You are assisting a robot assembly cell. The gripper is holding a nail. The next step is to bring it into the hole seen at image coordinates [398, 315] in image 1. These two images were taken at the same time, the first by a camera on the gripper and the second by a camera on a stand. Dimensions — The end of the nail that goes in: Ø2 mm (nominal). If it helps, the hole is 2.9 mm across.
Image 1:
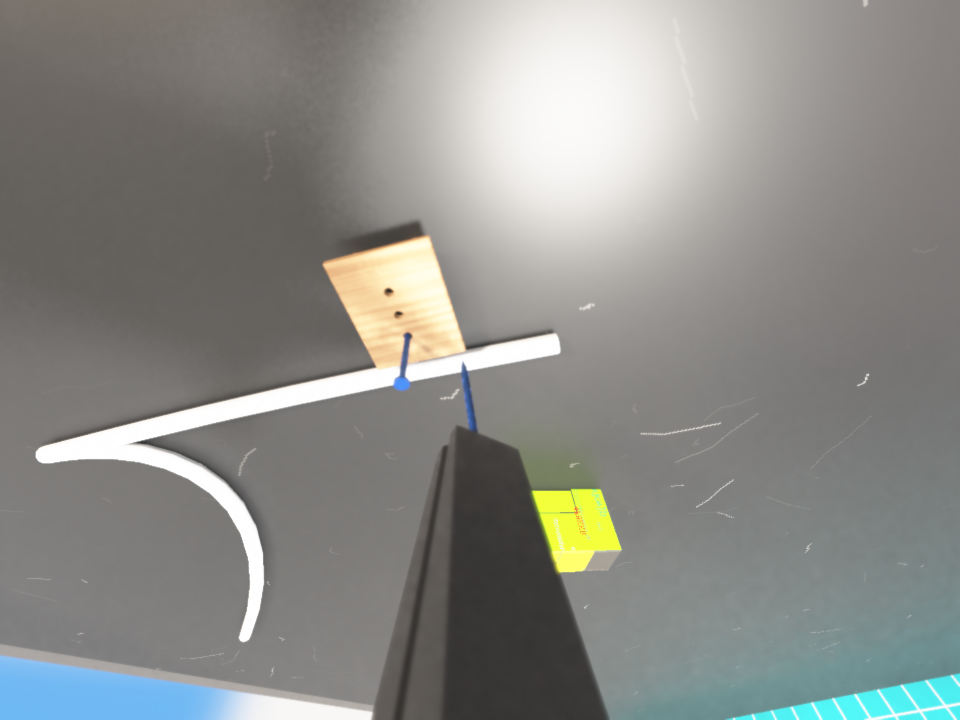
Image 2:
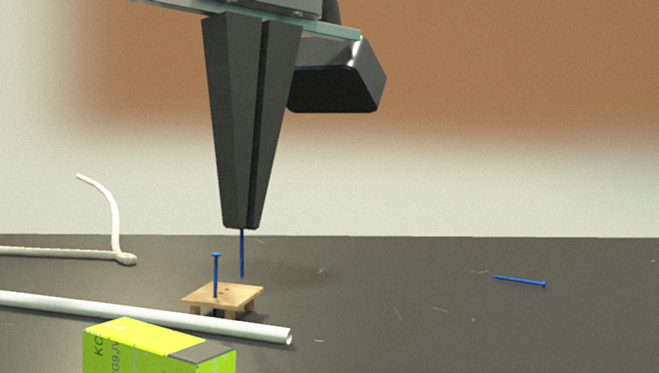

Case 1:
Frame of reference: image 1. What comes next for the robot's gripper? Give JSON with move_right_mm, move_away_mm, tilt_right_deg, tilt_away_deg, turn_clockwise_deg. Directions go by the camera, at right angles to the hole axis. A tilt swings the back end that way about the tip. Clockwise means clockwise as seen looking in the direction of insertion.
{"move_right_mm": -18.8, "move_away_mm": -6.2, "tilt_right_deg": -6, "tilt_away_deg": -10, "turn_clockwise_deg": 0}
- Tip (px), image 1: (462, 359)
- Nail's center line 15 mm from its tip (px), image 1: (469, 403)
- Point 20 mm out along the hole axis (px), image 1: (391, 357)
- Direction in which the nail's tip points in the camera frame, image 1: [-0.15, -0.75, 0.64]
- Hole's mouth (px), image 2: (221, 293)
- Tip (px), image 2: (242, 280)
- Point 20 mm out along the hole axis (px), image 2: (222, 253)
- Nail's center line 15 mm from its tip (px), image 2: (241, 251)
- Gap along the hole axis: 11 mm
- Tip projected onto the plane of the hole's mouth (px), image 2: (241, 303)
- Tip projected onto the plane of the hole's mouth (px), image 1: (461, 337)
